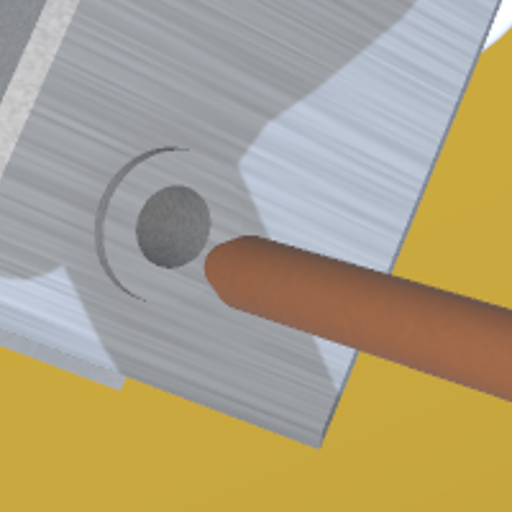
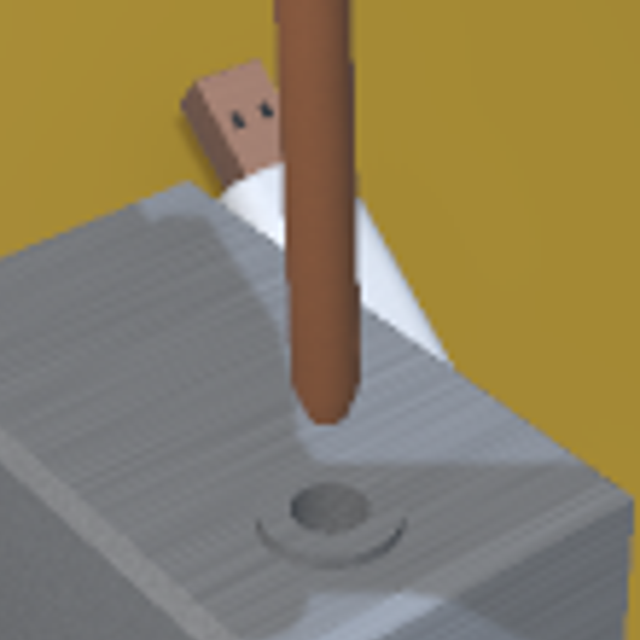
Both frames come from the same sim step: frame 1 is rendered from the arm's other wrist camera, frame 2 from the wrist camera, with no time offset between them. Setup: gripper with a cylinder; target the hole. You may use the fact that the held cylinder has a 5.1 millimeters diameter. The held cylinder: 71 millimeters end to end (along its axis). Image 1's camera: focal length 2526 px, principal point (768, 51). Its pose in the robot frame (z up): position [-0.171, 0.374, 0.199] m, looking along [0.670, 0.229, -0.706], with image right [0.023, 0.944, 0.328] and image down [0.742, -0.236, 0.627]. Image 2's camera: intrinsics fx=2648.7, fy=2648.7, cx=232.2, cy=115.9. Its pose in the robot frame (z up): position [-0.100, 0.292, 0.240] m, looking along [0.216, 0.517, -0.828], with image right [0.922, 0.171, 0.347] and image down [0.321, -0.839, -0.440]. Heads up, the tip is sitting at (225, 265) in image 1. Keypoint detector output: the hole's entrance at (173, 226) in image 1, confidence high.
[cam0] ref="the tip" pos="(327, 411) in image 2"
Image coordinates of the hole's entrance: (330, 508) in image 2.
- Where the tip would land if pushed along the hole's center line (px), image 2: (327, 529)
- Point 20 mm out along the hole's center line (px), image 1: (325, 270)
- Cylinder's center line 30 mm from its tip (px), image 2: (314, 60)
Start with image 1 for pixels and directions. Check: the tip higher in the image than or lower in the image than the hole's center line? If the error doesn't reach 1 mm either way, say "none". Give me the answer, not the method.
Lower
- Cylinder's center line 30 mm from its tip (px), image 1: (467, 341)
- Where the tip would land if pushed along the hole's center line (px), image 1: (145, 241)
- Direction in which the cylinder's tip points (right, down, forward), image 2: [0.05, 0.84, 0.54]
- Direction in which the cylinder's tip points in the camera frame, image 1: [-0.64, -0.09, 0.76]
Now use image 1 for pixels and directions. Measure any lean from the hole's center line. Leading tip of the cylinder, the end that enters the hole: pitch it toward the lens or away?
Toward the lens
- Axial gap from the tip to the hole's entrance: 11.0 mm
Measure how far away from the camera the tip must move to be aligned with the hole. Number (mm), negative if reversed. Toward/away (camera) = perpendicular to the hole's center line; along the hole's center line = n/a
1.9
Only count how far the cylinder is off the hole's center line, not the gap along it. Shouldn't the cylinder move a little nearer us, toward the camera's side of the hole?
No
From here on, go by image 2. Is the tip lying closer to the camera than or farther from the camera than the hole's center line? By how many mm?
Closer, 2.4 mm
